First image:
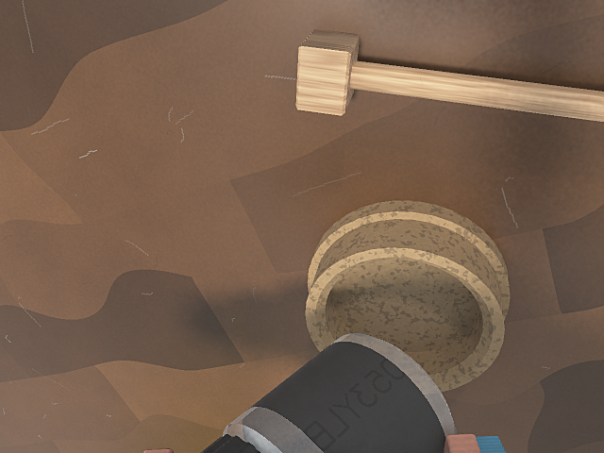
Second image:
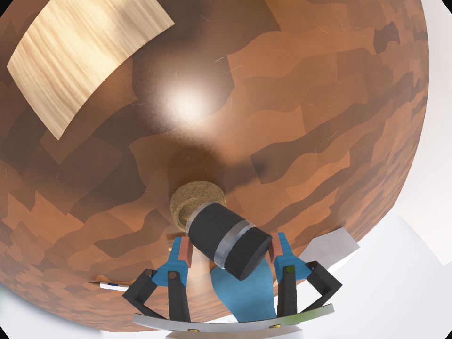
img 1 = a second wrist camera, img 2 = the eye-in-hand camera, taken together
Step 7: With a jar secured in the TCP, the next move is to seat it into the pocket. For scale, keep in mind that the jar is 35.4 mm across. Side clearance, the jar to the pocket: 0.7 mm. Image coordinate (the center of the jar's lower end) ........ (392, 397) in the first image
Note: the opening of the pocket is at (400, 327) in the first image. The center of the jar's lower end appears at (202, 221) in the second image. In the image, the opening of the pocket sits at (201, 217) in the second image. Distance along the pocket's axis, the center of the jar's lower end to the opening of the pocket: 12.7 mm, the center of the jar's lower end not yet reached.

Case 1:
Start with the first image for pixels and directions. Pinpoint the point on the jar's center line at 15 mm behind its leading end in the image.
(349, 439)
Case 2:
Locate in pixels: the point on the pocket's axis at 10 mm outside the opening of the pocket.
(397, 359)
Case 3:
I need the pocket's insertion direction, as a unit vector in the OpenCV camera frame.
[0.22, -0.54, 0.81]
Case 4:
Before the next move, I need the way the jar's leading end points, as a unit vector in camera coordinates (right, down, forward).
[0.71, -0.41, 0.58]
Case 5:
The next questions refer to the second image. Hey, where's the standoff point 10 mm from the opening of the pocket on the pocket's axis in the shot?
(203, 226)
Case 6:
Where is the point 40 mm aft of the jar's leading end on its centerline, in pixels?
(246, 252)
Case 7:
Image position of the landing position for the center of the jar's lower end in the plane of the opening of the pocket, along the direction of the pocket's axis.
(199, 209)
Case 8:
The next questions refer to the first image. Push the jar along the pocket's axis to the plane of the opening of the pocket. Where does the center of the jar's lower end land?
(397, 356)
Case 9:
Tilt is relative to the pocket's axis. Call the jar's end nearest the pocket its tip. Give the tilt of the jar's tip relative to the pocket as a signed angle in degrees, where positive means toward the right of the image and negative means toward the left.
+32.0°
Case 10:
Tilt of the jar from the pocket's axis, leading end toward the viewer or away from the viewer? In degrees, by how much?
toward, 0.3 deg
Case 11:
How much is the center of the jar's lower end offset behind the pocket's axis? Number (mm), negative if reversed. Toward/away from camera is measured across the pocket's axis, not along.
9.5
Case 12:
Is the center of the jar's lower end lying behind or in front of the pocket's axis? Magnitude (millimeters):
behind, 9.5 mm
